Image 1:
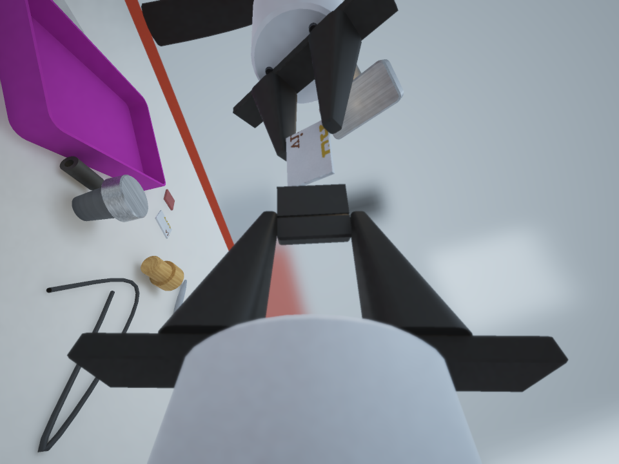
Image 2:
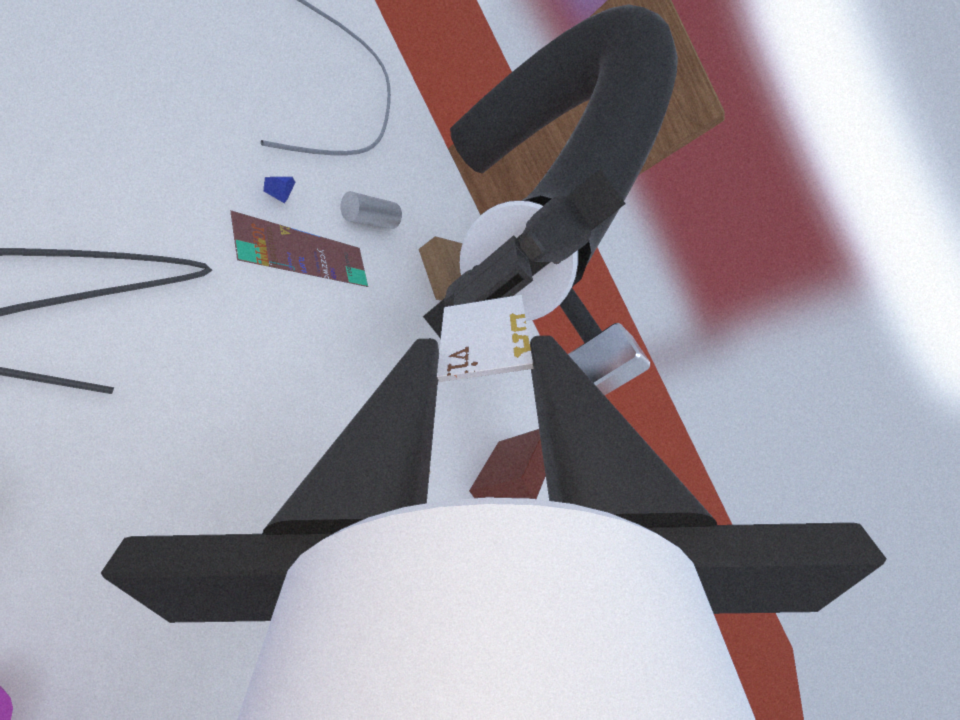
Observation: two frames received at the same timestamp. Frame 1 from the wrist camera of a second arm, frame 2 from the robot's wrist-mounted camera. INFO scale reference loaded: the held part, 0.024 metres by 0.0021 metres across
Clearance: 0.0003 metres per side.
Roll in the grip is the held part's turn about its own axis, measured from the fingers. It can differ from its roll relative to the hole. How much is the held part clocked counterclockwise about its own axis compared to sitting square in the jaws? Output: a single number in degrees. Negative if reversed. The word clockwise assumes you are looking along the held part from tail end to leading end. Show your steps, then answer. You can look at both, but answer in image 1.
Across its leading end, its midline runs from (288,190) to (333,172)
Square in the fingers, that would run from (291,192) to (331,170)
So it's rolled about 9° counterclockwise
So: 9
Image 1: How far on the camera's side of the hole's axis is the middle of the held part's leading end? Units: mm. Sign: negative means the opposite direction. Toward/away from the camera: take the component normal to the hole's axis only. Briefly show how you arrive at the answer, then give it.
Image 1: leading end at (310,182), hole at (311,189)
Image 2: leading end at (483,303), hole at (491,300)
Let g be the gap along the axis, d the offset away from image 1's camera, and s the offset to the right in image 1
s ≈ -0.1 mm
In image 1 it looks 3.5 mm out along the axis: 0.84 g - 0.54 d = 3.5
In image 2 it looks -2.5 mm across the axis (right is positive): -0.58 d + 0.81 s = -2.5
Solving: g = 6.8 mm, d = 4.2 mm
So: -4.2
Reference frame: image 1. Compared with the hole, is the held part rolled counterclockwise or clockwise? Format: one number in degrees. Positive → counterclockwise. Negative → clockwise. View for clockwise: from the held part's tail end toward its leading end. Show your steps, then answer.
Across its leading end, its midline runs from (288,190) to (333,172)
Matched to the hole, that would run from (284,183) to (336,181)
So it's rolled about 32° clockwise
So: -32
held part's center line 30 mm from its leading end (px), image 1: (306,132)
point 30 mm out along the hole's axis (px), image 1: (307,136)
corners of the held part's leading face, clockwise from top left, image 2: (444,306), (521,294), (522,300), (445,312)
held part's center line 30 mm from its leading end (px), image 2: (484,367)
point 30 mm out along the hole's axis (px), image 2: (494,359)
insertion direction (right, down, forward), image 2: [-0.01, -0.64, 0.77]
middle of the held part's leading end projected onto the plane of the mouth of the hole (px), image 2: (482,292)
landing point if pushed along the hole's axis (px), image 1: (311,195)
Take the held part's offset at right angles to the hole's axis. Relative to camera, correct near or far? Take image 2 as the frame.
Far
